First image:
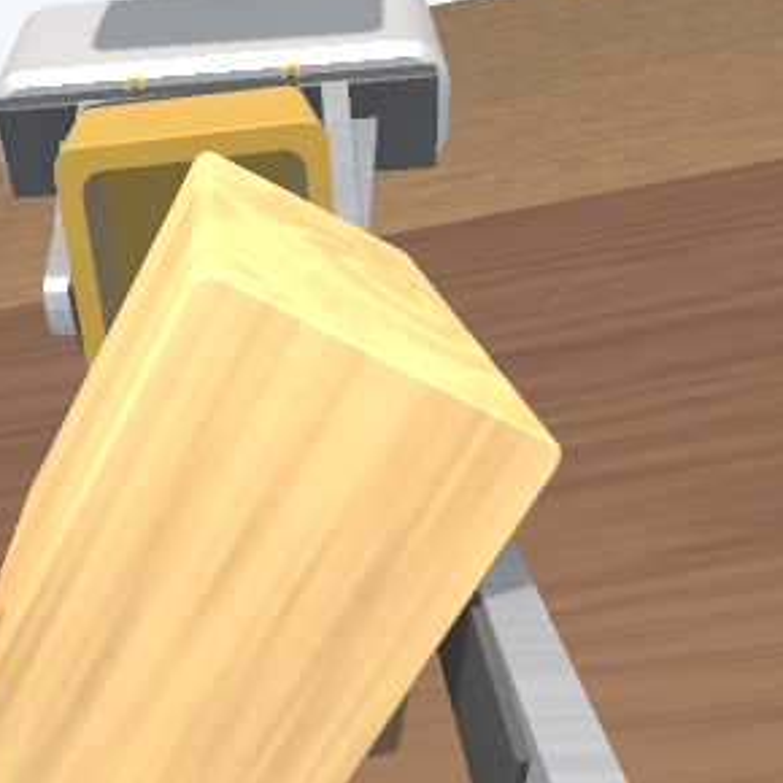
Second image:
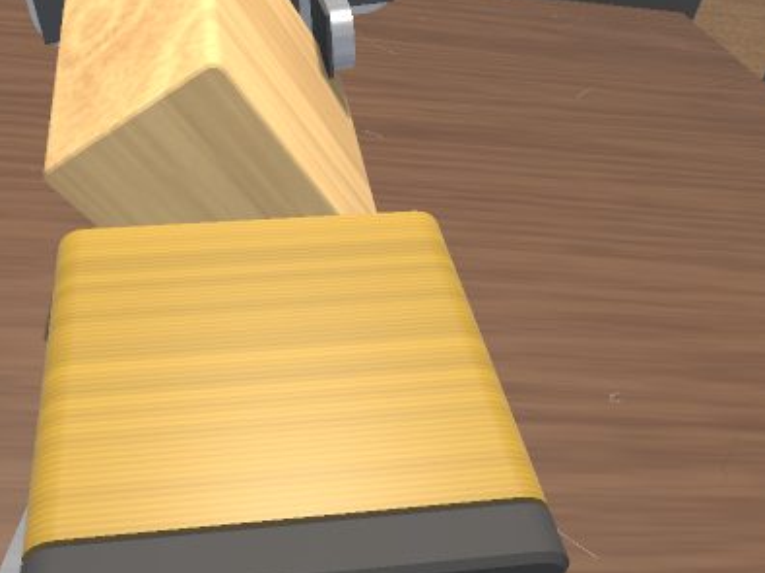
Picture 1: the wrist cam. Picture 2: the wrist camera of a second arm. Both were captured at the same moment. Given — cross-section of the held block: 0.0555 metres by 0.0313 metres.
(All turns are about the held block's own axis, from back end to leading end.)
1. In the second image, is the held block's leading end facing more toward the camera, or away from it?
toward
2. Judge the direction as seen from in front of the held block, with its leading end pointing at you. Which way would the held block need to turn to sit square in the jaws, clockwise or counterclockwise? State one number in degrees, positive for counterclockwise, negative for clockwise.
-28
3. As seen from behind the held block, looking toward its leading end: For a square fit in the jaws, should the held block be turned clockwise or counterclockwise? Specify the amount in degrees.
counterclockwise, 28 degrees
